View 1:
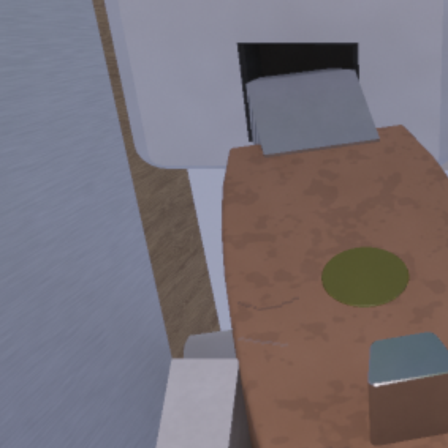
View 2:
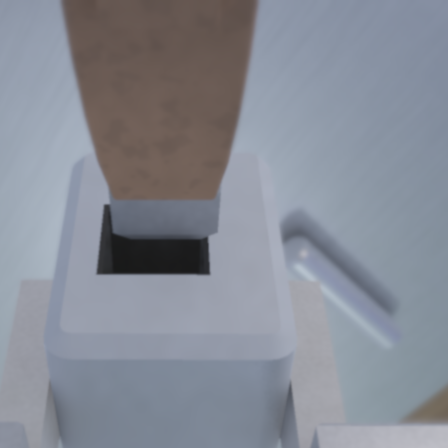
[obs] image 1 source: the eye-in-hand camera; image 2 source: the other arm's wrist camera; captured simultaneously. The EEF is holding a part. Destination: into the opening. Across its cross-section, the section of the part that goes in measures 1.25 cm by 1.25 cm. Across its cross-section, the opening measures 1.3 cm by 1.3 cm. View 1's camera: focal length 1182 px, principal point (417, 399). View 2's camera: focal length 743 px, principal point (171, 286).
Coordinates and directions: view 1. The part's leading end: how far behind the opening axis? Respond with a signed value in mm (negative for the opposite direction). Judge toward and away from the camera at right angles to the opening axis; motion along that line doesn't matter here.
-1.5

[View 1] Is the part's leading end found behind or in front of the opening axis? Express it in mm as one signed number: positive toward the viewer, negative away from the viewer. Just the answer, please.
1.5

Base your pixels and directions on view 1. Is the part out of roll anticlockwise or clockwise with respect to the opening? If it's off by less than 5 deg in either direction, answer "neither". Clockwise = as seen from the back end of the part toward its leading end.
neither

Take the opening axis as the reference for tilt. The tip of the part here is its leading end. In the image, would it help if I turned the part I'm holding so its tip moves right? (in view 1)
Yes

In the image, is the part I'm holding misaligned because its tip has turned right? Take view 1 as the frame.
No
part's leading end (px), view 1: (298, 104)
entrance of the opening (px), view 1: (301, 94)
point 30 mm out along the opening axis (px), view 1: (285, 257)
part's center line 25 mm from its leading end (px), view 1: (339, 239)
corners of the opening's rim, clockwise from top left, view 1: (243, 47), (352, 47), (355, 137), (253, 137)
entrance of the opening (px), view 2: (154, 237)
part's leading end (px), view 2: (166, 211)
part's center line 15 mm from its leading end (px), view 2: (164, 127)
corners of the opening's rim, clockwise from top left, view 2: (108, 207), (202, 207), (204, 271), (102, 270)
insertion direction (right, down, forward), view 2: [0.00, 0.72, 0.69]
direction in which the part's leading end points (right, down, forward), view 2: [0.00, 0.54, 0.84]
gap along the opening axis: 4.4 mm
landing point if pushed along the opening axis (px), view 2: (166, 237)
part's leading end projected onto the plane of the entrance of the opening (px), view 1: (300, 83)

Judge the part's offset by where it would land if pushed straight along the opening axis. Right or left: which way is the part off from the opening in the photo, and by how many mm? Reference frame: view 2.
Right, 1.6 mm

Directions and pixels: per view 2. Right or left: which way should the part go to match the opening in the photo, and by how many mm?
Left, 1.6 mm
